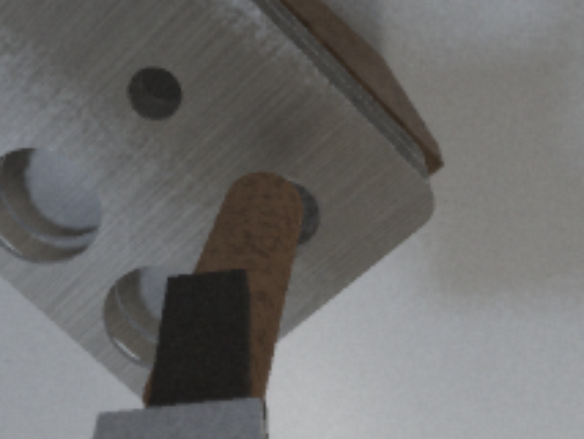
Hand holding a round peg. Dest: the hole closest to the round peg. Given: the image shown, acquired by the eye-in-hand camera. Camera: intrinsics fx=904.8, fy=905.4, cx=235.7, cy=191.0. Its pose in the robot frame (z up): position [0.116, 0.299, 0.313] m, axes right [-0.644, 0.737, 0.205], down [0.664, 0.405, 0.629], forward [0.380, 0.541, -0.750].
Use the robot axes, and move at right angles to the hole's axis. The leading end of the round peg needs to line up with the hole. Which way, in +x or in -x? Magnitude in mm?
+x, 9.8 mm
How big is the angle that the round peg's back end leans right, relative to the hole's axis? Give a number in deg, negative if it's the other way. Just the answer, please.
-2.4
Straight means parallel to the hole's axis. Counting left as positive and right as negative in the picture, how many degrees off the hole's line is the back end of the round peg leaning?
2.4°
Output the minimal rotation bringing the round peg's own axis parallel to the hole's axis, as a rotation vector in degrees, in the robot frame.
[-2, -2, -1]
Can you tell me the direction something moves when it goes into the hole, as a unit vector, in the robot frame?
[0.03, 0.43, -0.90]
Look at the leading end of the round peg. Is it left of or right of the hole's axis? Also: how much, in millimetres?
left, 5.8 mm
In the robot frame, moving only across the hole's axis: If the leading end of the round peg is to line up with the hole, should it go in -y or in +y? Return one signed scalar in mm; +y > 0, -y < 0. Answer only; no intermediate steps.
+11.7
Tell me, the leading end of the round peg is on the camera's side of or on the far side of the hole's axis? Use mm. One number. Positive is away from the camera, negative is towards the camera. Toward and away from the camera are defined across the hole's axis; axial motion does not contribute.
-15.3
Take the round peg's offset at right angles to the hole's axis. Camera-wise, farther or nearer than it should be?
Nearer
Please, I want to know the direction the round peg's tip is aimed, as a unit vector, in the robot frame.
[0.00, 0.46, -0.89]
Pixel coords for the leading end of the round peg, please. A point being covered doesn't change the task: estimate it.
[263, 209]
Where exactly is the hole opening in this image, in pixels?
[281, 217]
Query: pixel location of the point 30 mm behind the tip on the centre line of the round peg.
[248, 255]
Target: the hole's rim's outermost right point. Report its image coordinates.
[319, 224]
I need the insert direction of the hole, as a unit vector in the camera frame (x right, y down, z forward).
[0.11, -0.37, 0.92]
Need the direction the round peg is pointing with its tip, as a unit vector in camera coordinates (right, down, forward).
[0.15, -0.37, 0.92]
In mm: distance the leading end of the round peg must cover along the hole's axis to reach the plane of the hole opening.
31.0 mm
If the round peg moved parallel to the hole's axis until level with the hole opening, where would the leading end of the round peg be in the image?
[271, 171]
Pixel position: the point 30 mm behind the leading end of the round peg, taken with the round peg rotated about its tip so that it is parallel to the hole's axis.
[253, 254]
